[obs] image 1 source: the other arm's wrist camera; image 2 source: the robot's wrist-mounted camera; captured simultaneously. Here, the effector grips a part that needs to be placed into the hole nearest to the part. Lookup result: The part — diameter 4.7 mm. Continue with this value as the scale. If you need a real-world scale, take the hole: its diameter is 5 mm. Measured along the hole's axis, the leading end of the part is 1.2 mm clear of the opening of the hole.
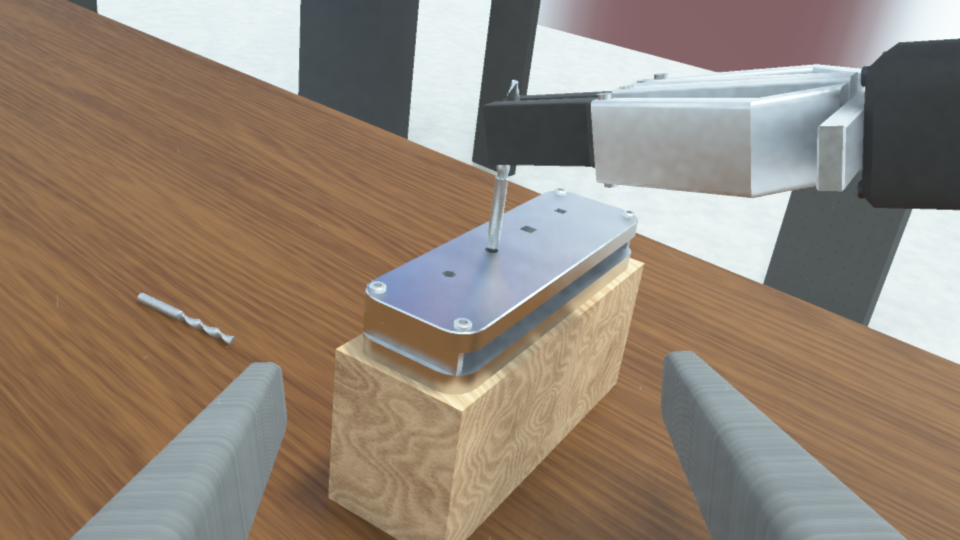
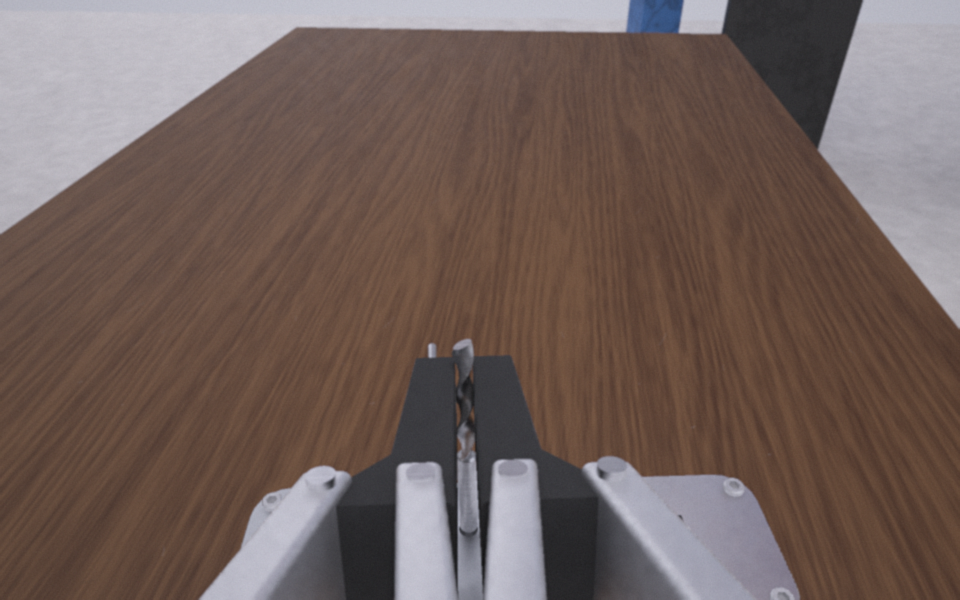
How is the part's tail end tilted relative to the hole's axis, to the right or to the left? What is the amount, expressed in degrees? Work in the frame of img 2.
0.3 deg left
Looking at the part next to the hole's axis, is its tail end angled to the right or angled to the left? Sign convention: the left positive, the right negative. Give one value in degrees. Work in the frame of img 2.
0.3
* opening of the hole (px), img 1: (491, 250)
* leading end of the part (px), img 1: (492, 247)
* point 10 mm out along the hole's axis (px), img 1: (495, 225)
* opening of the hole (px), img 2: (468, 528)
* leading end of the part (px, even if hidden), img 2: (468, 525)
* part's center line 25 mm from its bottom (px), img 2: (466, 461)
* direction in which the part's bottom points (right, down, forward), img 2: [0.02, 0.81, 0.58]
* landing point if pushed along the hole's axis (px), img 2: (468, 528)
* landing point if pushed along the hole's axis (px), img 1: (491, 249)
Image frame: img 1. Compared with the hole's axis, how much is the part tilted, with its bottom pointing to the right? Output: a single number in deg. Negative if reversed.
0.1
